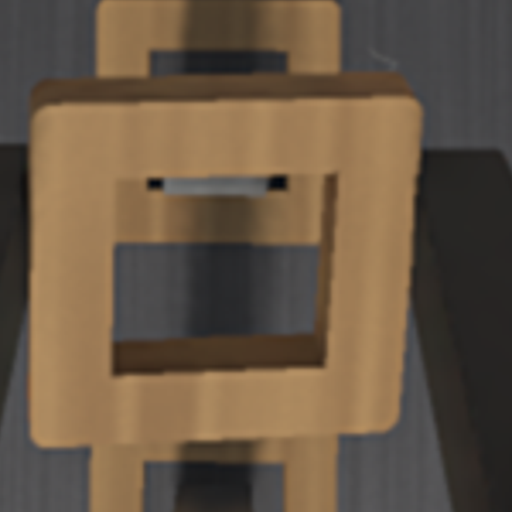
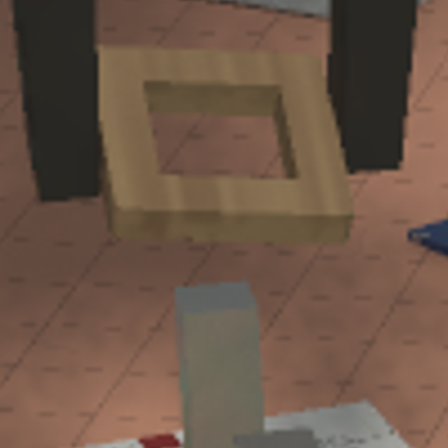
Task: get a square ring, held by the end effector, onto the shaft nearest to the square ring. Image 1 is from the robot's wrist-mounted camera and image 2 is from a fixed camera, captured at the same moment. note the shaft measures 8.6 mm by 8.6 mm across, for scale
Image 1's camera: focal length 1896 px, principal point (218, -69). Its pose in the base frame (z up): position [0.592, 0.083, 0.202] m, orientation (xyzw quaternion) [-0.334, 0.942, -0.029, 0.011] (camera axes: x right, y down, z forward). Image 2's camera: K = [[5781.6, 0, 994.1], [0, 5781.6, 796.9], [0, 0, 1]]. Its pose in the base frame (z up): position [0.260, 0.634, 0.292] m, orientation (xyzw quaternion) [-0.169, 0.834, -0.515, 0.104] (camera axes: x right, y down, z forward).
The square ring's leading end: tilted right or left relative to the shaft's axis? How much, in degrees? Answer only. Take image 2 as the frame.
left, 10.9°

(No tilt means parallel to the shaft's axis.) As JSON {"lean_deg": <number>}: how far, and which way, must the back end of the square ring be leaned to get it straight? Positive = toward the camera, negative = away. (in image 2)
{"lean_deg": -21.9}

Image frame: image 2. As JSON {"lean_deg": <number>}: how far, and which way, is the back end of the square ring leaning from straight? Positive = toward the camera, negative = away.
{"lean_deg": 21.9}

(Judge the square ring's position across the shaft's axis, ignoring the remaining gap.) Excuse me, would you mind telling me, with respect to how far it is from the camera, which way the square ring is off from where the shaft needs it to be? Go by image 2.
Too near the camera

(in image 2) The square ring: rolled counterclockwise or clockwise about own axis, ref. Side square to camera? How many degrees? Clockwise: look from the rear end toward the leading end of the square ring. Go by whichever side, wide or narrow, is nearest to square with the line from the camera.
counterclockwise, 15.0°

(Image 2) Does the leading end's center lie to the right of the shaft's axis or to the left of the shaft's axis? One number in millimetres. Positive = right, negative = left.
+0.8
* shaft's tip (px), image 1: (216, 143)
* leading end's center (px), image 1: (214, 243)
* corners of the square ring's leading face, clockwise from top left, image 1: (29, 76), (408, 69), (383, 395), (27, 410)
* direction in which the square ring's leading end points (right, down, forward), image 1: [-0.14, -0.33, 0.93]
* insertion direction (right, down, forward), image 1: [0.00, 0.06, 1.00]
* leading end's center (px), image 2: (214, 161)
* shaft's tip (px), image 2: (215, 297)
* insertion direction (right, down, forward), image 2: [0.00, 0.89, 0.45]
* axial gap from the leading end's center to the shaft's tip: 19.1 mm
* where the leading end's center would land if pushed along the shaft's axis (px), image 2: (223, 317)
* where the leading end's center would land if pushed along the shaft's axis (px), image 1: (215, 220)

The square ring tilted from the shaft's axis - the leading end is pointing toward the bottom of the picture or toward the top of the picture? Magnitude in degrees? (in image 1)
up, 22.9°

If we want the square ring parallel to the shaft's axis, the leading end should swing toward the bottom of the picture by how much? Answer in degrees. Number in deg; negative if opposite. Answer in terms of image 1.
+22.9
